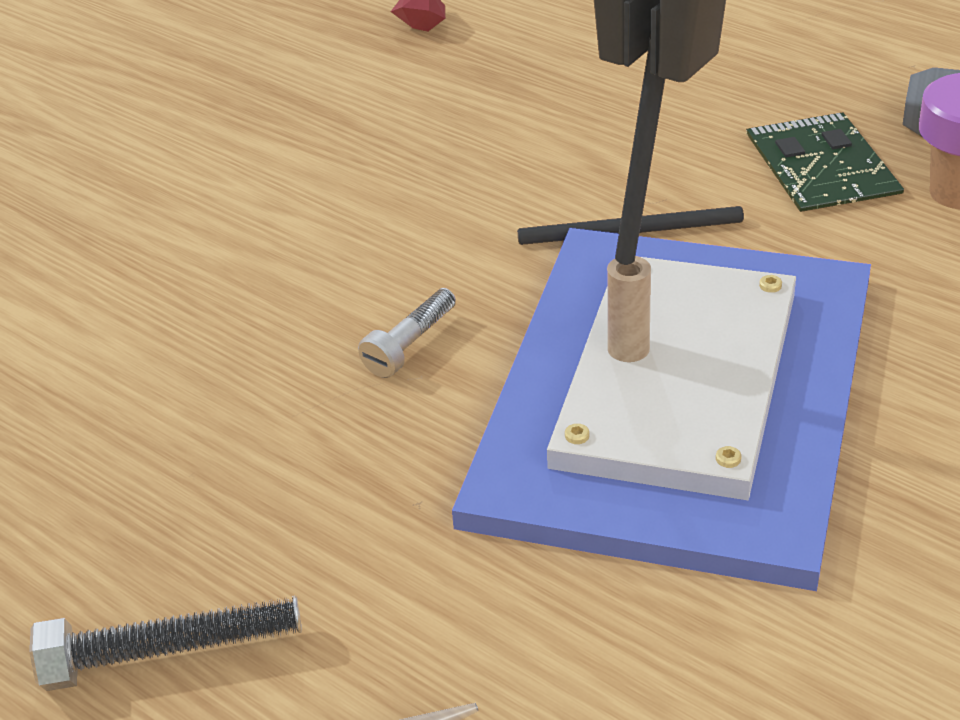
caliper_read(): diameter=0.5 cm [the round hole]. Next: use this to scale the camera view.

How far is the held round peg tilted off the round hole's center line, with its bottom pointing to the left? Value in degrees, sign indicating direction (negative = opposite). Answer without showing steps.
7
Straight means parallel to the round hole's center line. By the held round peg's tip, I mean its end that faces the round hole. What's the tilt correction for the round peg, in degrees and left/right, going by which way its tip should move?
7° right
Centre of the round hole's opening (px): [629, 268]
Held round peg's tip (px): [624, 260]
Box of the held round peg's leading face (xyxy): [616, 255, 632, 264]
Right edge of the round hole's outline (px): [640, 268]
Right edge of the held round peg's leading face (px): [632, 261]
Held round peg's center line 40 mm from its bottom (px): [650, 104]
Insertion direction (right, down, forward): [0.05, 0.77, 0.64]
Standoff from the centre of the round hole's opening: 1.4 mm
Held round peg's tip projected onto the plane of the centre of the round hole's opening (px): [624, 265]
